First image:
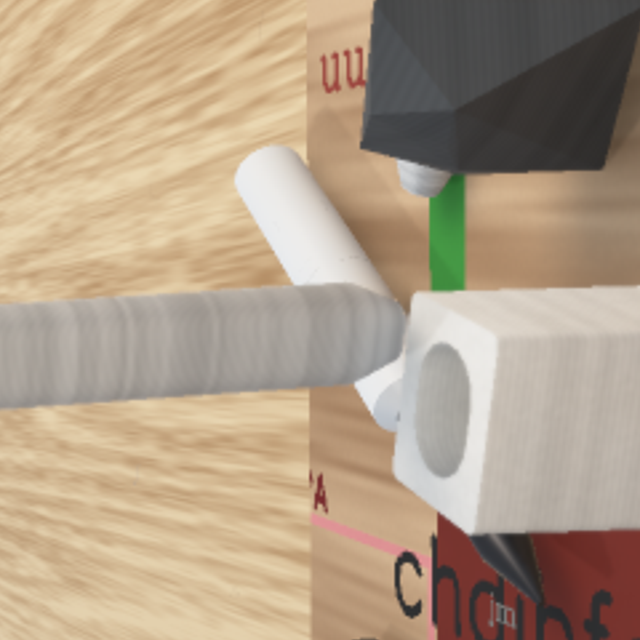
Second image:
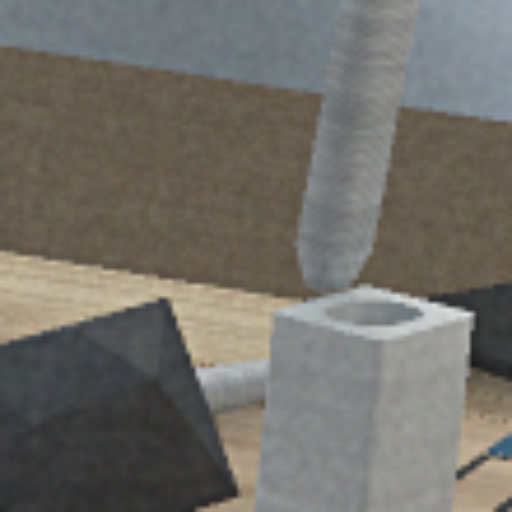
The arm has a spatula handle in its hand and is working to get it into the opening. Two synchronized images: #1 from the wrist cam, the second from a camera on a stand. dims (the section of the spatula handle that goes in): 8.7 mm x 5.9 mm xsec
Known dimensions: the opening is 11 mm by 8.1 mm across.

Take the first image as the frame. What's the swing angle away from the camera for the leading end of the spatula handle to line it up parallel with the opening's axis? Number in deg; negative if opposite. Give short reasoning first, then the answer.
Leading end at (392, 330)
30 mm back along its center line: (47, 353)
If it were straight, that would be at (35, 341)
The difference has a component of 9.7 px towards the camera
At about 3.32 px/mm, that's 9.7 / 3.32 = 2.9 mm
Its back end leans asin(2.9 / 30) = 6° that way, so its leading end points away from the camera
=> -6

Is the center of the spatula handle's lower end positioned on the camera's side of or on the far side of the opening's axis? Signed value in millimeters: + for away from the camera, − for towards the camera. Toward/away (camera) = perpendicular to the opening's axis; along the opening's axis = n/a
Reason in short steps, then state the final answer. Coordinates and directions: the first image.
The first image: leading end at (392, 330), opening at (442, 410)
The second image: leading end at (327, 284), opening at (374, 312)
Let g be the gap along the axis, d the offset away from the first image's camera, and s the offset downward in the first image
s ≈ -6.6 mm
In the first image it looks 3.4 mm out along the axis: 0.89 g + 0.45 d + 0.01 s = 3.4
In the second image it looks -4.9 mm across the axis (right is positive): -0.97 d - 0.26 s = -4.9
Solving: g = 0.4 mm, d = 6.8 mm
=> 6.8

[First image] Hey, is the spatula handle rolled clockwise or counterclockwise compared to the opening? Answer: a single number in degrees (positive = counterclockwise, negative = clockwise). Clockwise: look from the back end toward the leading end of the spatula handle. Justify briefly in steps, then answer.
Across its leading end, its midline runs from (388, 360) to (395, 300)
Matched to the opening, that would run from (389, 360) to (395, 300)
So it's rolled about 2° clockwise
=> -2

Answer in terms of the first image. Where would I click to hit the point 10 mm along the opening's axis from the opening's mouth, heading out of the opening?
(317, 414)

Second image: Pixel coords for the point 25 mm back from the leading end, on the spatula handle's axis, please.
(371, 45)

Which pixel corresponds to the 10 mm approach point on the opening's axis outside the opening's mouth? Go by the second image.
(384, 213)

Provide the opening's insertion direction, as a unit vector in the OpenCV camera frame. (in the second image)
[-0.11, 0.98, 0.14]

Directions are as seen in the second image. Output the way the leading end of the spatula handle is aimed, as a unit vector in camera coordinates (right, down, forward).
[-0.20, 0.96, 0.20]

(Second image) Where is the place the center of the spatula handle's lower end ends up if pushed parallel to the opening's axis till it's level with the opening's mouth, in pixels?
(326, 287)

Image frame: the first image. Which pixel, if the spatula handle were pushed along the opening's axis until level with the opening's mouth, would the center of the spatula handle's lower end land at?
(396, 330)

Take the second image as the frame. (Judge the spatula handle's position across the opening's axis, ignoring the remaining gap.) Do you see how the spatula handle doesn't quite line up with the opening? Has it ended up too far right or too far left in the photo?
It's ended up too far left.

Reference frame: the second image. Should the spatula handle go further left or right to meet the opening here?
right
